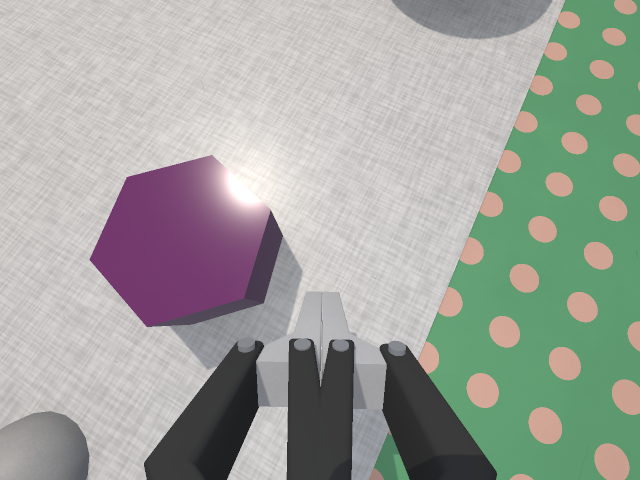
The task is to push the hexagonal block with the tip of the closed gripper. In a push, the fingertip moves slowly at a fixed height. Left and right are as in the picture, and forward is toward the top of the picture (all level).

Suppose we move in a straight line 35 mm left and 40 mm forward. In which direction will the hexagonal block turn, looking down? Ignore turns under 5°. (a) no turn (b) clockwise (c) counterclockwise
c

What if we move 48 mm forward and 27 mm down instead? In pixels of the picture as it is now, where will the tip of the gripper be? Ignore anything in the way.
[322, 218]
